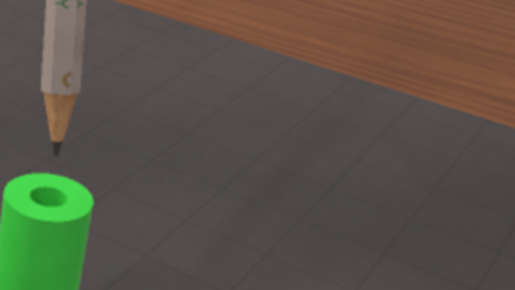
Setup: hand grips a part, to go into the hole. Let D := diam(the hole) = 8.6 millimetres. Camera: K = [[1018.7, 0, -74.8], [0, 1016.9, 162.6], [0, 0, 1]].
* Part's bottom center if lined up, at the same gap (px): (56, 141)
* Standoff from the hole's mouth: 14 mm
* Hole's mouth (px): (48, 196)
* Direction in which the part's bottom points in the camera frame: [-0.04, 0.98, 0.22]

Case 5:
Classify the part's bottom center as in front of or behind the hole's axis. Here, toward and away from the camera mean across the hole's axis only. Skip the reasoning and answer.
In front
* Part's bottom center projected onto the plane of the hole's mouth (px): (48, 212)
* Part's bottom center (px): (56, 156)

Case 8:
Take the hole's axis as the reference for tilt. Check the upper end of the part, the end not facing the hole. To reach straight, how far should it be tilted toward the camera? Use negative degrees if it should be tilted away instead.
17°

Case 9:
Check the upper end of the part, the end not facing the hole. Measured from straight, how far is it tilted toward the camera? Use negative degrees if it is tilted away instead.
-17°
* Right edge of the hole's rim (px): (67, 199)

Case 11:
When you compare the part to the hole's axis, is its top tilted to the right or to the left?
Left
